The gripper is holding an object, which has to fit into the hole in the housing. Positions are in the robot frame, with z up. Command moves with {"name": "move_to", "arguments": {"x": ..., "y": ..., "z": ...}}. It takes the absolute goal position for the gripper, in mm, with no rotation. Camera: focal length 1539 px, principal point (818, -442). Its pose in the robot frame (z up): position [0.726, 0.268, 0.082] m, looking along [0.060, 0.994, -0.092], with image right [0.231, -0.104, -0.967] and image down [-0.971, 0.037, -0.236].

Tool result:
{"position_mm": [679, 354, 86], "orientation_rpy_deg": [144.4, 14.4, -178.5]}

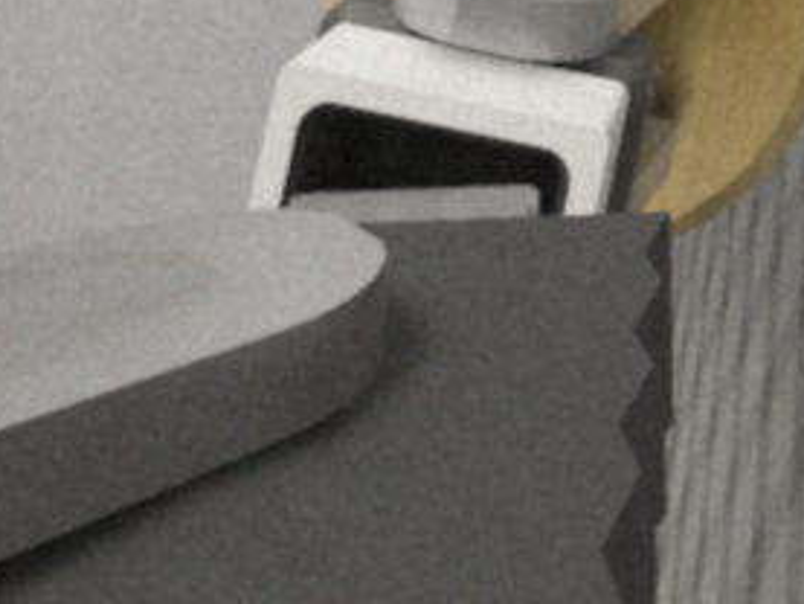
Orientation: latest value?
[144.4, 14.4, -178.5]

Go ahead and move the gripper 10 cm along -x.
{"name": "move_to", "arguments": {"x": 579, "y": 354, "z": 86}}

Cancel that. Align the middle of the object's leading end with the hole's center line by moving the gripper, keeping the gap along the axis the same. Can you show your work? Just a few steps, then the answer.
Now at [679, 354, 86]
Move by [0, 0, 2]
x: 679 + 0 = 679
y: 354 + 0 = 354
z: 86 + 2 = 88
=> {"name": "move_to", "arguments": {"x": 679, "y": 354, "z": 88}}
